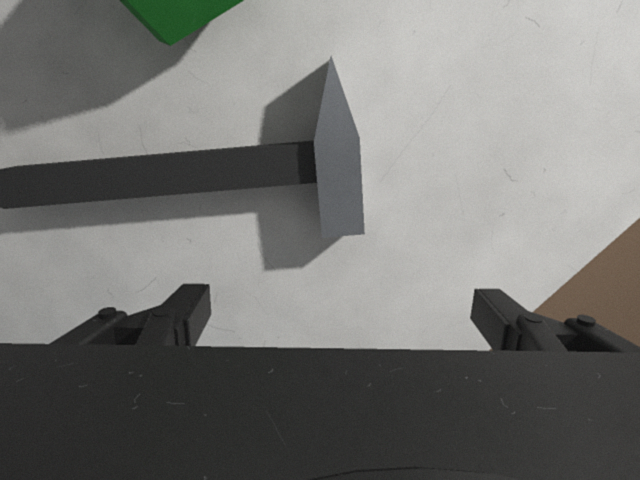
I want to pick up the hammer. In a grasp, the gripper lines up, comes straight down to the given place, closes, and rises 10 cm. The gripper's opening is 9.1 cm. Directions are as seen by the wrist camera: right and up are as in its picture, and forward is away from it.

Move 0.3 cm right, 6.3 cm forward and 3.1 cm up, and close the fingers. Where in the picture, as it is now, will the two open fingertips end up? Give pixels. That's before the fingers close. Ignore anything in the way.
(249, 219) and (431, 223)

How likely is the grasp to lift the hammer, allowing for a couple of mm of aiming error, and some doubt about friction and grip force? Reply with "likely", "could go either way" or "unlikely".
likely
